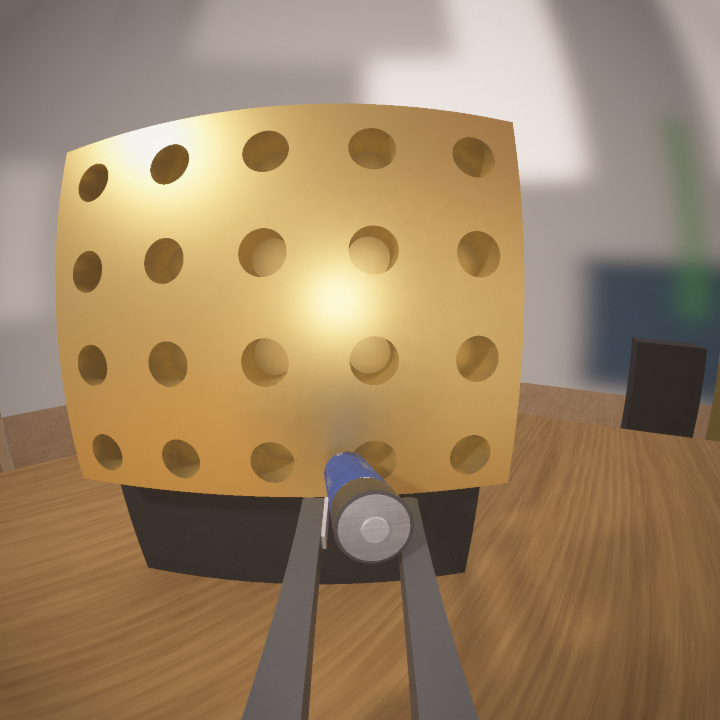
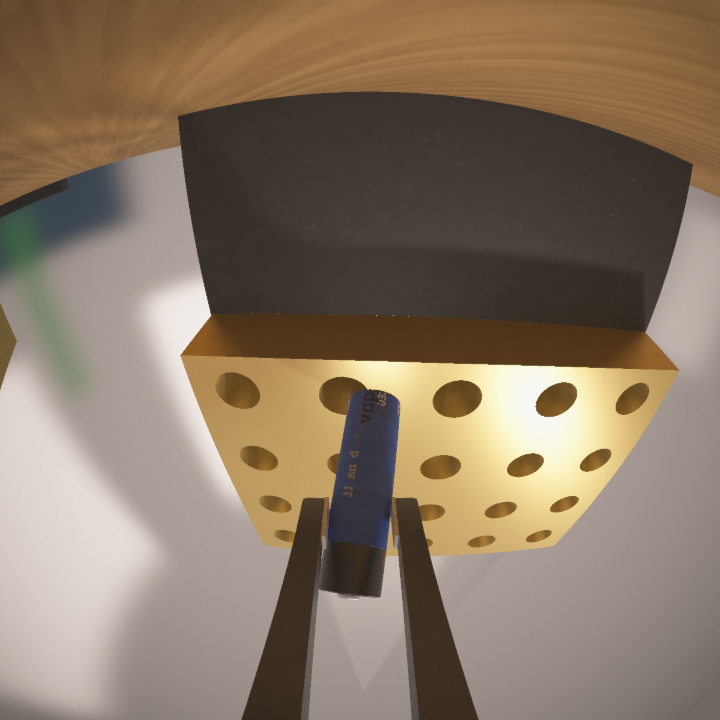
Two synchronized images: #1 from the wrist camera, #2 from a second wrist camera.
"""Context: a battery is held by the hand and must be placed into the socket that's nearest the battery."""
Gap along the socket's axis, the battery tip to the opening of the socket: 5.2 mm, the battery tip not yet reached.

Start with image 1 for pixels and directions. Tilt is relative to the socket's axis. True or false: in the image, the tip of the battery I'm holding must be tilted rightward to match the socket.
True
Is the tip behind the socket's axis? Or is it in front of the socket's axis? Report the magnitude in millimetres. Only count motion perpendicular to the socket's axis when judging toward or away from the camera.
1 mm behind
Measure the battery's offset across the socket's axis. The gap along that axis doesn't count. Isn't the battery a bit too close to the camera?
No
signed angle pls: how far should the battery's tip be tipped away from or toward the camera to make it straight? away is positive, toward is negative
-16°
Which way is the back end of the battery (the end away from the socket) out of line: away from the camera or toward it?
Toward it
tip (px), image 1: [346, 473]
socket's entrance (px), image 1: [374, 461]
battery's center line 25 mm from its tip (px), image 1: [354, 488]
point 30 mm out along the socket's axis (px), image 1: [382, 499]
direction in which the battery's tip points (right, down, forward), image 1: [-0.13, 0.12, 0.98]
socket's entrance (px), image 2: [344, 396]
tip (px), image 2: [374, 402]
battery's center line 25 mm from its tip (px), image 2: [366, 469]
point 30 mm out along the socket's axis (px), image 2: [335, 461]
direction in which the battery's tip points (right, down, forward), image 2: [0.13, -0.79, 0.60]
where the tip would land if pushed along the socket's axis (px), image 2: [375, 392]
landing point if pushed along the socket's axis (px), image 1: [346, 467]
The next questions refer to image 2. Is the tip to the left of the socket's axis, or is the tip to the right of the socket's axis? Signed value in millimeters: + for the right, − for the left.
+11
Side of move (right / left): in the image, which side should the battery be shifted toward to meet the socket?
Left
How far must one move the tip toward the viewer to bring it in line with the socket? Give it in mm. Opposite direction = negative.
-3
